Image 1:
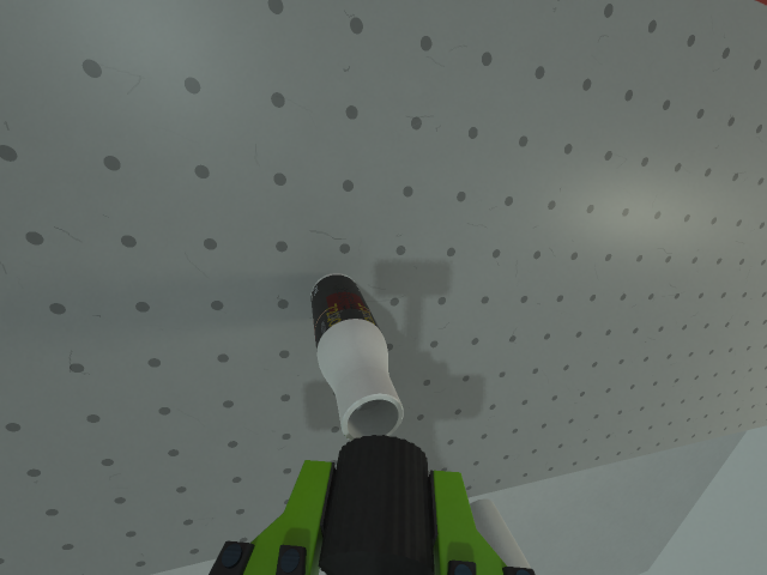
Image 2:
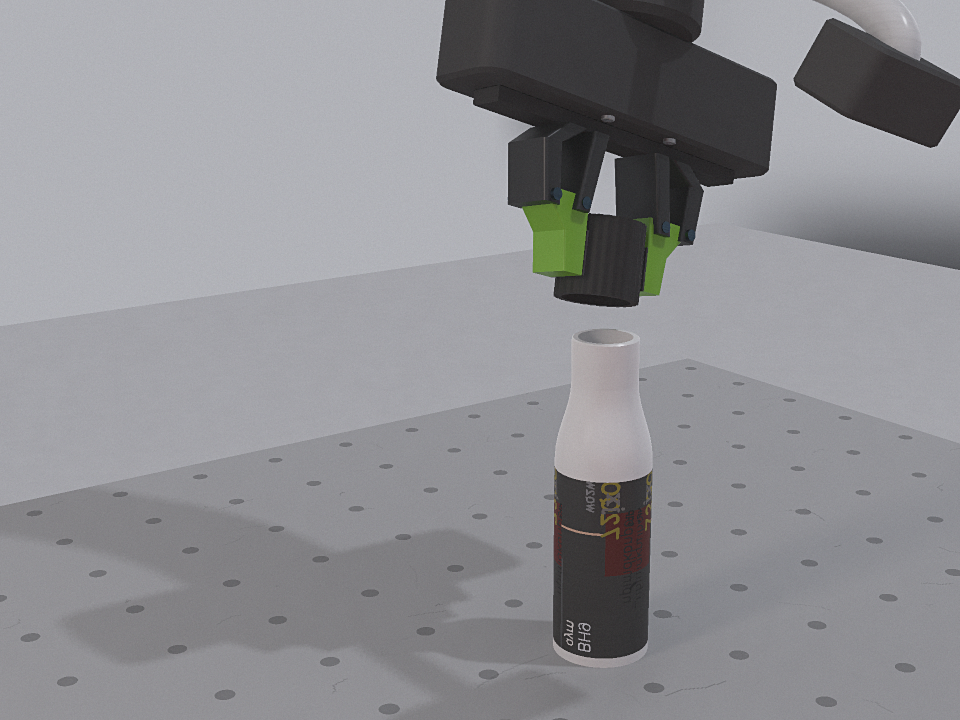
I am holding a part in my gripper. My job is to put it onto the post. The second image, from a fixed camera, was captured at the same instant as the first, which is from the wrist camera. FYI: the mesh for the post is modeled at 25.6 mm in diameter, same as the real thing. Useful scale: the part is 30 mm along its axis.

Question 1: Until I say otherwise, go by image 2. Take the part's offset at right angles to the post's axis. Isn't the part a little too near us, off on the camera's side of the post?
No
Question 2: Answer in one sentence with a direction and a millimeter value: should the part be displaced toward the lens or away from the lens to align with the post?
It should be displaced 4 mm toward the lens.
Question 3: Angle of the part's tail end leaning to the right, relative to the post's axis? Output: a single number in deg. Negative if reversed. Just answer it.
5.1
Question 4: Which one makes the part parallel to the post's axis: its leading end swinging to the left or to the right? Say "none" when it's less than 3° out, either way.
right
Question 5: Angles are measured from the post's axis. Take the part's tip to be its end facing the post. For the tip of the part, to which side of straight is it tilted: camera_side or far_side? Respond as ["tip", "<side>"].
["tip", "camera_side"]
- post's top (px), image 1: (373,420)
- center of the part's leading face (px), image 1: (382,459)
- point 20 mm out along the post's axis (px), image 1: (387,466)
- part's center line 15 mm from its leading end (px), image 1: (379,508)
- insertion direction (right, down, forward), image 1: [-0.27, -0.36, 0.89]
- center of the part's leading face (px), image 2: (595,300)
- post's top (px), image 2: (605,336)
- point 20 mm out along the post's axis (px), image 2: (606,284)
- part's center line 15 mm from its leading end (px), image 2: (600,261)
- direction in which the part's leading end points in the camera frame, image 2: [-0.11, 0.99, -0.09]
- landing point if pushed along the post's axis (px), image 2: (595,334)
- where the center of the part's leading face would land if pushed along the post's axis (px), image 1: (374,430)
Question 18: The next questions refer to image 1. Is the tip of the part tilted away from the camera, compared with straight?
No
